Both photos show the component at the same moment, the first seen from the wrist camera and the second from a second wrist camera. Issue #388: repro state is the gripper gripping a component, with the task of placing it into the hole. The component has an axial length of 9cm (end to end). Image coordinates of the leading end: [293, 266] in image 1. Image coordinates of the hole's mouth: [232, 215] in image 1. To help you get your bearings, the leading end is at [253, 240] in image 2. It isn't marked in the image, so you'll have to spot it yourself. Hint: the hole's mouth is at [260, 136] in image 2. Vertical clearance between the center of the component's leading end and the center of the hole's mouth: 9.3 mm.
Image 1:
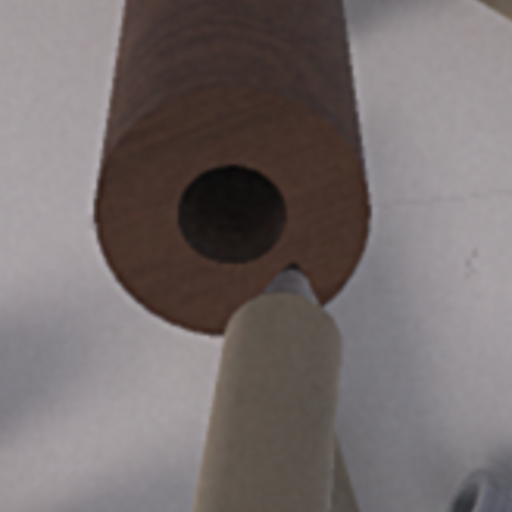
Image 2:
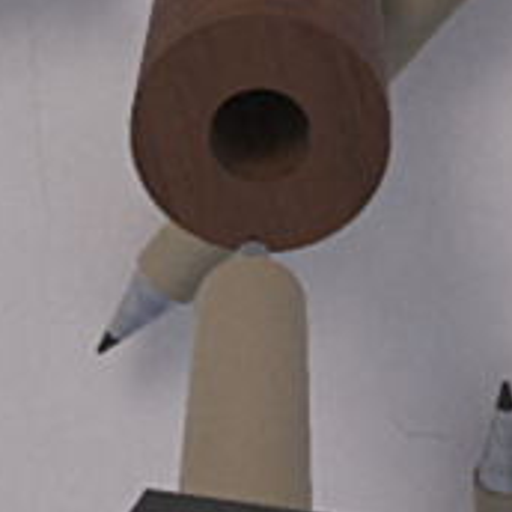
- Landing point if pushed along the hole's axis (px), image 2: [256, 186]
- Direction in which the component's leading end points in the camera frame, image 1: [0.12, -0.34, 0.93]
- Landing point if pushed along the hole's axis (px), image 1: [290, 212]
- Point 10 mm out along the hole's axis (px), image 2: [257, 191]
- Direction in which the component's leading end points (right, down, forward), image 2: [0.04, -0.25, 0.97]
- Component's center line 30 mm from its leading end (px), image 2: [247, 429]
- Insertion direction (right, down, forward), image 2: [0.05, -0.33, 0.94]
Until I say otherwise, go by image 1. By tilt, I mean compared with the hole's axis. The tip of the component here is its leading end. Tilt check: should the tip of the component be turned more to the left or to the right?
left
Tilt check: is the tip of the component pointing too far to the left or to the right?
right
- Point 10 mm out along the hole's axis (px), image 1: [231, 273]
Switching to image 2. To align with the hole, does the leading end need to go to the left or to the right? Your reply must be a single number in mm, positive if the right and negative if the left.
0.1
